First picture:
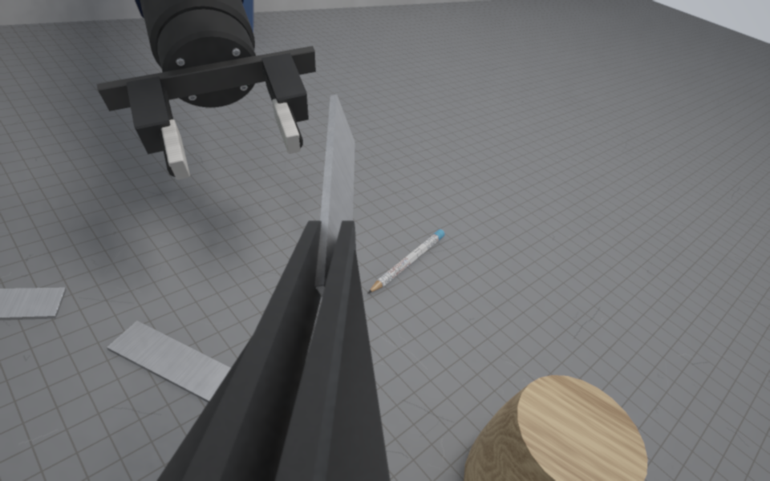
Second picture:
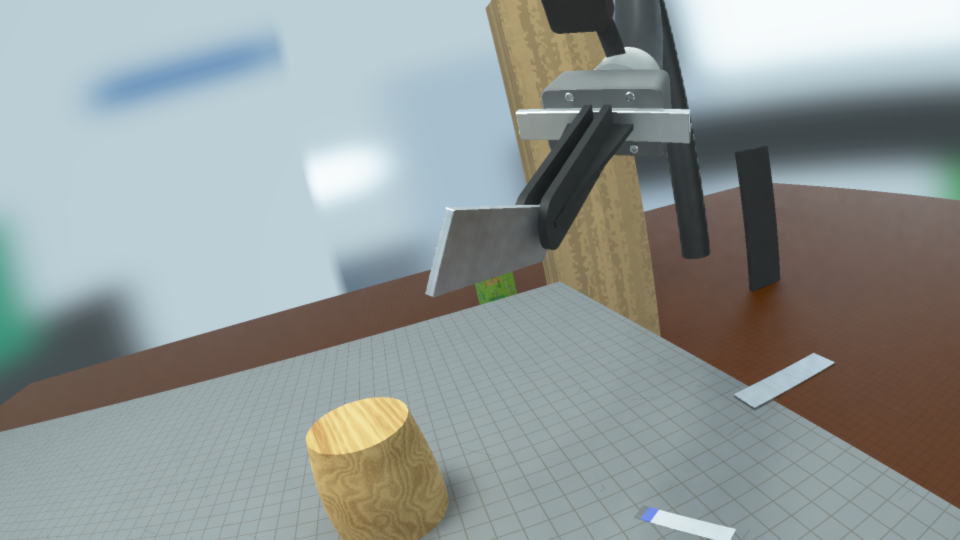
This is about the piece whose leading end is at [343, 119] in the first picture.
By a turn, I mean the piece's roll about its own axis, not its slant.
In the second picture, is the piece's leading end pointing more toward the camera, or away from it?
Toward
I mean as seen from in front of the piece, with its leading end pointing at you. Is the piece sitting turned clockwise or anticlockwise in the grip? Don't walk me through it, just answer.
Clockwise
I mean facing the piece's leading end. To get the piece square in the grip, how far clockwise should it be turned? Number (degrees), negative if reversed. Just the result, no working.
-14
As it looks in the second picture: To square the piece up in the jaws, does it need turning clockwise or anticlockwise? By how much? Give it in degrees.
Anticlockwise, 14°
